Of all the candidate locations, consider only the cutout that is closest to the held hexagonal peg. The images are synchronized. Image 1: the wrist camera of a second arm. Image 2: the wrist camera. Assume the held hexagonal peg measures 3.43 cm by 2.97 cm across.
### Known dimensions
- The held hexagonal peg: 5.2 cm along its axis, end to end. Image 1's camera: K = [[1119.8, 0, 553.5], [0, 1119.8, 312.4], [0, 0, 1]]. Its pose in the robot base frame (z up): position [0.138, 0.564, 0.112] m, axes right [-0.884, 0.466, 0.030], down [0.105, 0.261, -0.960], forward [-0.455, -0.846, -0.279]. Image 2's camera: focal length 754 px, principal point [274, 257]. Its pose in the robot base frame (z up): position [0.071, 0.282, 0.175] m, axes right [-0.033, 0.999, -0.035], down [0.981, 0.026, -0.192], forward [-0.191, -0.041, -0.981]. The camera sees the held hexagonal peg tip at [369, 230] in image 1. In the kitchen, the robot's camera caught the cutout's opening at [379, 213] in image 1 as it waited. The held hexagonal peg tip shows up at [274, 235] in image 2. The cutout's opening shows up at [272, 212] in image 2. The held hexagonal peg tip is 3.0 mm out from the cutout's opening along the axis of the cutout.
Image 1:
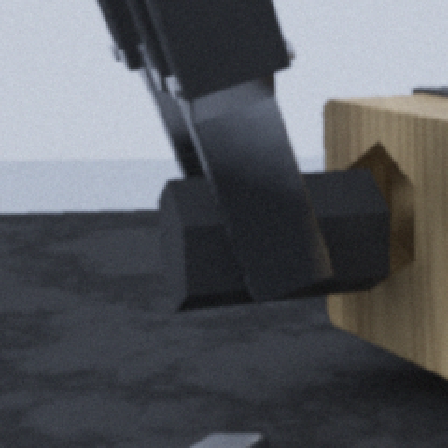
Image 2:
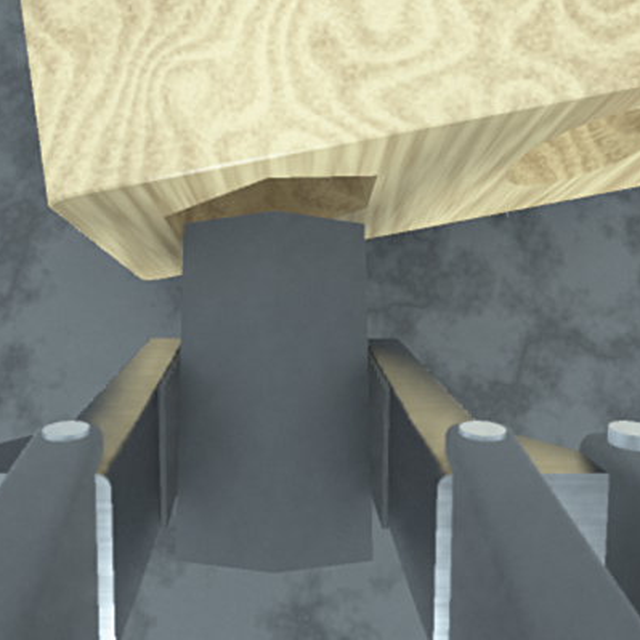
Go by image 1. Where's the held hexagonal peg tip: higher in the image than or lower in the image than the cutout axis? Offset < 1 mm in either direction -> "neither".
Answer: lower
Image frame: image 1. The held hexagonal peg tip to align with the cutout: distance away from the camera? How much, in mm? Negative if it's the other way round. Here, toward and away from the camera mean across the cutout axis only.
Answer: -1.6
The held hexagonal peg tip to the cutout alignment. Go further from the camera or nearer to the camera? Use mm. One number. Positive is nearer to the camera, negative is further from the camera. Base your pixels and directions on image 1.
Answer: 1.6
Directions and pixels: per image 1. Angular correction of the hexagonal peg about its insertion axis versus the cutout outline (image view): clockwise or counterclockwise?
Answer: counterclockwise
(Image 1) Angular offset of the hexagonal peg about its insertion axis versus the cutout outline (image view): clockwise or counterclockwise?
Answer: clockwise
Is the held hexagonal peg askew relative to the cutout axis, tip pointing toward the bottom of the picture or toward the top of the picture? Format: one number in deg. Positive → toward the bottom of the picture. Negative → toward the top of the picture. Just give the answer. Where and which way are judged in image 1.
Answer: 3
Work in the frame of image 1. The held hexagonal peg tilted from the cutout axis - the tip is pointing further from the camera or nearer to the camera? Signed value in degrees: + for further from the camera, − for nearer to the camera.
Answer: -10
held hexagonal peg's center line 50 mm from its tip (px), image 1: [180, 246]
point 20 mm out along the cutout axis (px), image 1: [314, 221]
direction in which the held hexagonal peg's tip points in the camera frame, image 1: [0.87, -0.11, 0.48]
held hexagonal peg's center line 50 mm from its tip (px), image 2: [274, 535]
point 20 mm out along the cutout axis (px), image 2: [295, 327]
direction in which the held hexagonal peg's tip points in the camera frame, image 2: [0.00, -0.98, 0.19]
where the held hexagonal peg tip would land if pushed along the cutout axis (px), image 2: [271, 219]
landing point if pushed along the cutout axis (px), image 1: [379, 229]
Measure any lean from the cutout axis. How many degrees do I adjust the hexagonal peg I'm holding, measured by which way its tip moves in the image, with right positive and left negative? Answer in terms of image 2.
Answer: -11°
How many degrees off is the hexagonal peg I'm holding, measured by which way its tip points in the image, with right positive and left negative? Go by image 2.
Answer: 11°
